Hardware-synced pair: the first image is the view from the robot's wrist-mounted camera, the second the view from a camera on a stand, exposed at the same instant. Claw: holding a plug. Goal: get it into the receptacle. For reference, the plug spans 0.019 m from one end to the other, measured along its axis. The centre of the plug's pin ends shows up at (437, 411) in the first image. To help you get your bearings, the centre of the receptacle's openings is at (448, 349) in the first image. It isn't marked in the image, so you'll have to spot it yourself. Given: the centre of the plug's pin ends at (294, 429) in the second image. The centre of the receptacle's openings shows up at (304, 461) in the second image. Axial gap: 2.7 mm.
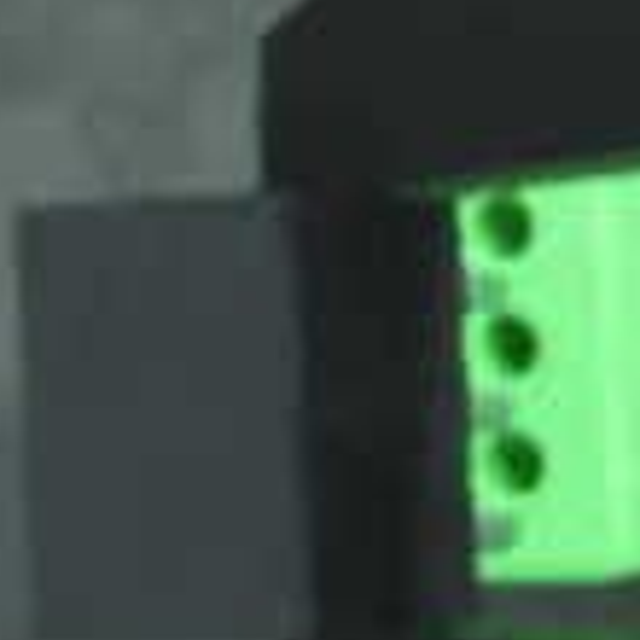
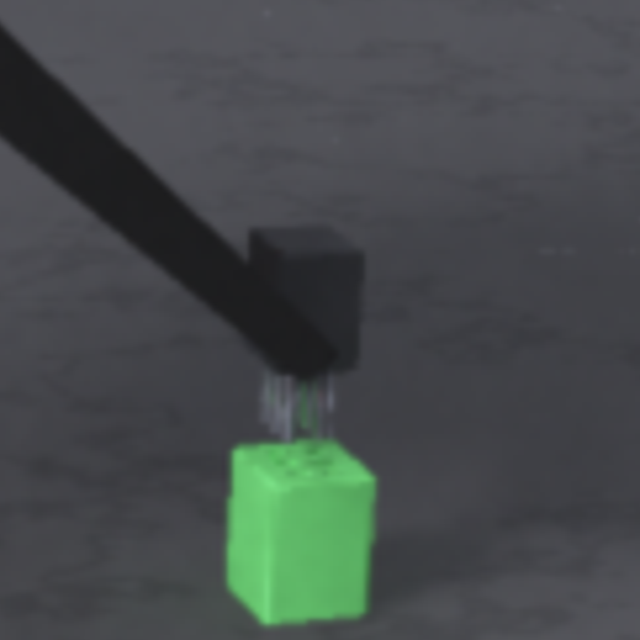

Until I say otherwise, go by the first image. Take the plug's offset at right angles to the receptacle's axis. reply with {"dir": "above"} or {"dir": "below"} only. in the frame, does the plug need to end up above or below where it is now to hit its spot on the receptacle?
{"dir": "above"}
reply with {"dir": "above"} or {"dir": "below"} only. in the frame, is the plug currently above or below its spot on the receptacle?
{"dir": "below"}
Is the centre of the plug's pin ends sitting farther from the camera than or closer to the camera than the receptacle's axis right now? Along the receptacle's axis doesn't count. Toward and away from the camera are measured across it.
Closer
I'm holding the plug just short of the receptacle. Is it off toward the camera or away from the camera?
It's off toward the camera.
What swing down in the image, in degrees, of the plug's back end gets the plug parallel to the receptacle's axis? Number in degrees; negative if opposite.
0.0
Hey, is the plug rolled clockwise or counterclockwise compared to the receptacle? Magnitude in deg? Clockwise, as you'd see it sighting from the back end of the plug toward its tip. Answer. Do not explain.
0.0°
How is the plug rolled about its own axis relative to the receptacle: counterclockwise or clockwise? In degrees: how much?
0.0°
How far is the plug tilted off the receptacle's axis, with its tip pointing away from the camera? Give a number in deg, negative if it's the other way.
-0.4
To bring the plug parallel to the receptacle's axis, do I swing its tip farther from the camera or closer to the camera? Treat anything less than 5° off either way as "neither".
neither
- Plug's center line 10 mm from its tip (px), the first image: (300, 415)
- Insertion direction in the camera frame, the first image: [0.54, 0.03, 0.84]
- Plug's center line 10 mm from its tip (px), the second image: (301, 331)
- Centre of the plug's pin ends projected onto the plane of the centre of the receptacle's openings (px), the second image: (292, 456)
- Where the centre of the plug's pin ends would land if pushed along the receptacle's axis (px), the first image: (471, 410)
